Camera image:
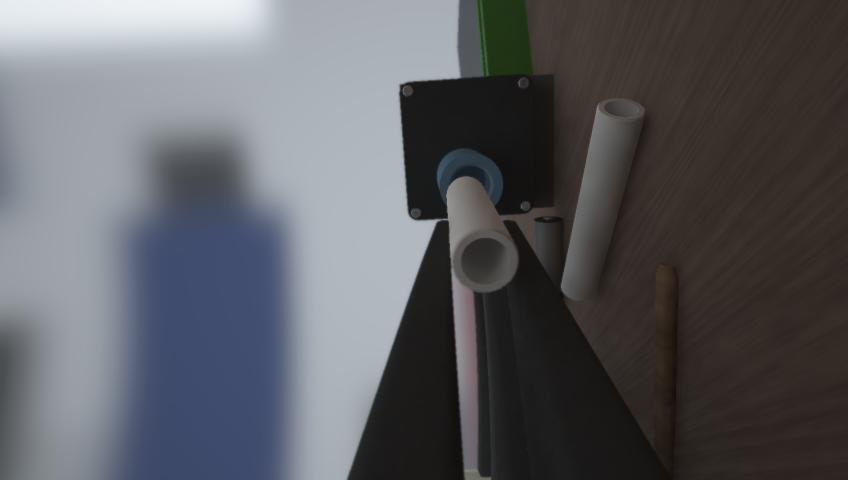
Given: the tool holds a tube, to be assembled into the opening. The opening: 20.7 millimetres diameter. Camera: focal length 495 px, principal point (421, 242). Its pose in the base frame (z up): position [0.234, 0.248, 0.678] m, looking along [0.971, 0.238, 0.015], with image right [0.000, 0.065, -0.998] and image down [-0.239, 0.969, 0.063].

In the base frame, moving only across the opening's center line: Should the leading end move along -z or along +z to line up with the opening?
-z
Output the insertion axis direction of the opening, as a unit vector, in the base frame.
[1.00, 0.00, 0.00]
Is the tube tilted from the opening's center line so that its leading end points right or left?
right
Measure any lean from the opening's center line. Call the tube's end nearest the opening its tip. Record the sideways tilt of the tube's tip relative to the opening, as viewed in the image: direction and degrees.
Right, 2°
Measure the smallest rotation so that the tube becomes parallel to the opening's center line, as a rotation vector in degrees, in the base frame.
[0, -2, 1]
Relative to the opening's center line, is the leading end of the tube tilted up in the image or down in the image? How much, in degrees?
1 degree up
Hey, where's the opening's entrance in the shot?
(471, 185)
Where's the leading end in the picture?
(465, 195)
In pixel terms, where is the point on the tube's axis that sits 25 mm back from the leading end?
(468, 205)
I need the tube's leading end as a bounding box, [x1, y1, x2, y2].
[446, 176, 485, 214]
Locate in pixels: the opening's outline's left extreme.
(451, 185)
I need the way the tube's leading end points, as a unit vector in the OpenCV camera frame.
[0.04, -0.26, 0.97]
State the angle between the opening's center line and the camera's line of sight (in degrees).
9
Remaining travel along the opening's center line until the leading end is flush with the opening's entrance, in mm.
Unclear from nearly end-on: about 29 to 56 mm. A look from the side would help.
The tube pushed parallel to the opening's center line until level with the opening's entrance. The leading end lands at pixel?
(459, 185)
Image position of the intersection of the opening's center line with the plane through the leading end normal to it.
(479, 195)
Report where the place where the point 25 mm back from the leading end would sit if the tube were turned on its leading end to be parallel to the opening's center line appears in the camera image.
(471, 204)
